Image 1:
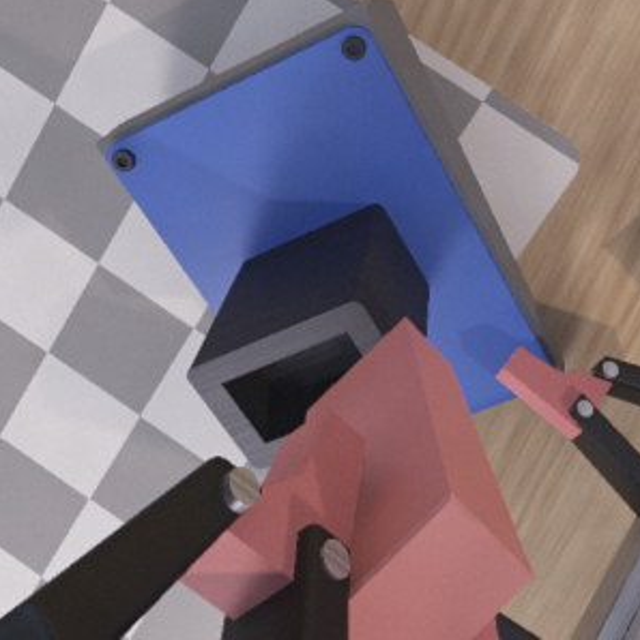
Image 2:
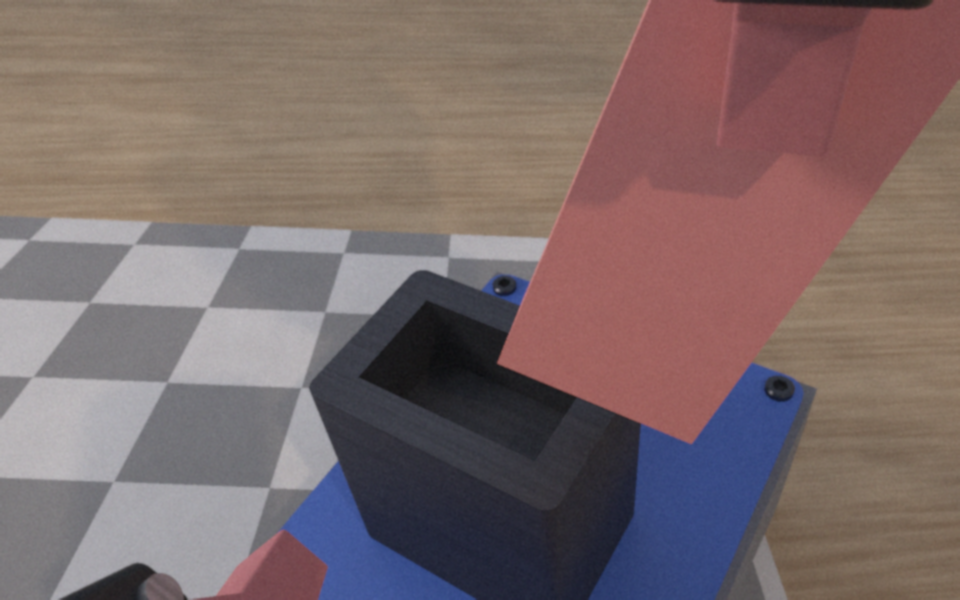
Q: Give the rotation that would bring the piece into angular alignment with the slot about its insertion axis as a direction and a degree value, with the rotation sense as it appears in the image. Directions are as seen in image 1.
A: clockwise 16 deg

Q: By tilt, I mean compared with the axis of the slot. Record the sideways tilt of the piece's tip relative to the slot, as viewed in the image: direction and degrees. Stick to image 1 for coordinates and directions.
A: Left, 3°

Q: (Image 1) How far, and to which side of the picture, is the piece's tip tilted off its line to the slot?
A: 3° to the left

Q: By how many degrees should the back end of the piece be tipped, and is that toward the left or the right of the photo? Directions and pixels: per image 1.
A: 3°, toward the left.

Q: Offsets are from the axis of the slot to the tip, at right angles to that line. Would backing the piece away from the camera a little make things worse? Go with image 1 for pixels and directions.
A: No

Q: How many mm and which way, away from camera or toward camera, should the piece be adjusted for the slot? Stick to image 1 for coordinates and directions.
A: 15.9 mm away from the camera.

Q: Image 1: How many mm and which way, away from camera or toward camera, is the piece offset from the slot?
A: 15.9 mm toward the camera.

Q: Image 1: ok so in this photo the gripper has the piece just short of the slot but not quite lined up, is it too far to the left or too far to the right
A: too far to the right

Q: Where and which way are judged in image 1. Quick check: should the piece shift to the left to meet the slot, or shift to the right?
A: It should shift to the left.

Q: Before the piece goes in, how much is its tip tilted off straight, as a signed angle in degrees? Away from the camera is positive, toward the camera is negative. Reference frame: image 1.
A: +21°

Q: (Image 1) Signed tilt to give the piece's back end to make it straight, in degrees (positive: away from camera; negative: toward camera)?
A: +21°

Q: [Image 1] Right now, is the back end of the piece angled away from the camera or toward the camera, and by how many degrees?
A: Toward the camera, 21 degrees
